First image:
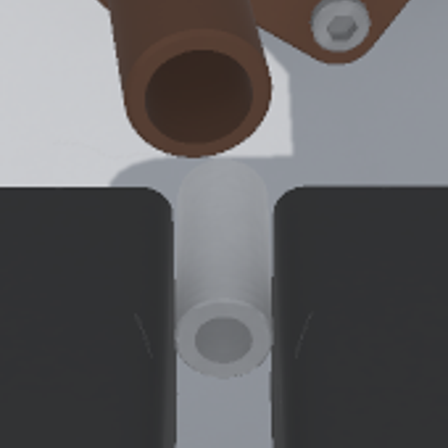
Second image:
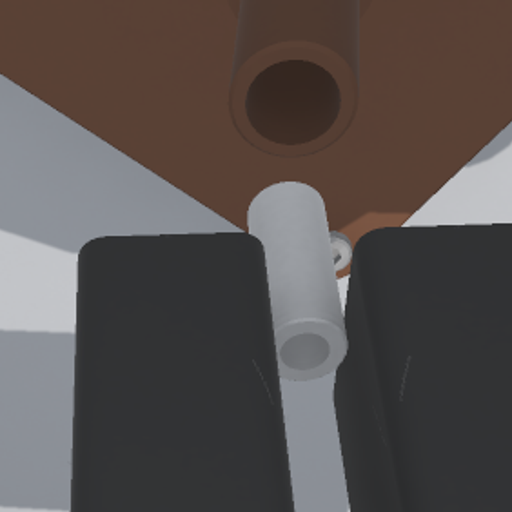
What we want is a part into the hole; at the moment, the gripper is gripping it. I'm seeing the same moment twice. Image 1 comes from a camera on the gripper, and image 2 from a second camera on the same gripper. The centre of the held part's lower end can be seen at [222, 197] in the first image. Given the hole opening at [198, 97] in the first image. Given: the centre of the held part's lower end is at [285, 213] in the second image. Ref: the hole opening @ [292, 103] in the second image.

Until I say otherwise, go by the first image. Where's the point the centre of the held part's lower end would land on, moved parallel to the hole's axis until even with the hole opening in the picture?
[198, 84]

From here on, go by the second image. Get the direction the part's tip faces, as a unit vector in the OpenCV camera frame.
[0.04, -0.76, 0.65]

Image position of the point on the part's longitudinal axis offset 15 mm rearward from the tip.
[302, 338]

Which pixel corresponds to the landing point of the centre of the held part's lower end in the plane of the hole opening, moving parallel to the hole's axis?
[292, 115]

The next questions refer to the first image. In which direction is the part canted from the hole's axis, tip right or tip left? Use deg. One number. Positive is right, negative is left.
6

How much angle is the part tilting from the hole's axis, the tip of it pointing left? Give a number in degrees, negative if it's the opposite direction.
-6

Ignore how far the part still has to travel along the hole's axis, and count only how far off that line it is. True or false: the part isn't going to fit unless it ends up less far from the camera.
False

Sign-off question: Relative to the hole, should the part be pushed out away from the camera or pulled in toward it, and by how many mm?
Out away from the camera, 1 mm

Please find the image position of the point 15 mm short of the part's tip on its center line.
[223, 326]

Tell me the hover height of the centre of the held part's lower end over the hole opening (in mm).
15 mm

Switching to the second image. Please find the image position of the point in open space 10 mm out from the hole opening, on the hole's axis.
[288, 166]

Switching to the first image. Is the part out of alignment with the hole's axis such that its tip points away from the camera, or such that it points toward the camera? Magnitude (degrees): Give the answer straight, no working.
away, 3 deg

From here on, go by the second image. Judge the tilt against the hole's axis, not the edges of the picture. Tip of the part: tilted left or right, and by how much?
Left by 7°

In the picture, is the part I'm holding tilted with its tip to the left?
Yes
